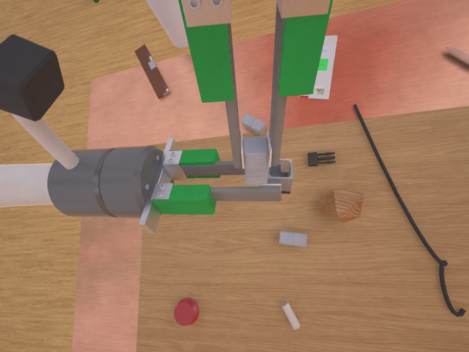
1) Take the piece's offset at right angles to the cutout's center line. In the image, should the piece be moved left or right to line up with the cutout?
Right
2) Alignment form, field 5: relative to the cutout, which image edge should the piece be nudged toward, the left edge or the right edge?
Right edge
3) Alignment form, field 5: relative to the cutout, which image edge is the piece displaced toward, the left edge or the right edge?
Left edge
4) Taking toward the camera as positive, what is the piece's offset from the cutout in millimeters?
11.2 mm
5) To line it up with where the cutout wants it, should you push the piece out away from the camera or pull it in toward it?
Push out
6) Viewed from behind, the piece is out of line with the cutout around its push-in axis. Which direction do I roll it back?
Clockwise
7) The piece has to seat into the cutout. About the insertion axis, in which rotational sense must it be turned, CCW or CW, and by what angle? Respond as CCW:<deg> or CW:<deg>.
CW:6.8
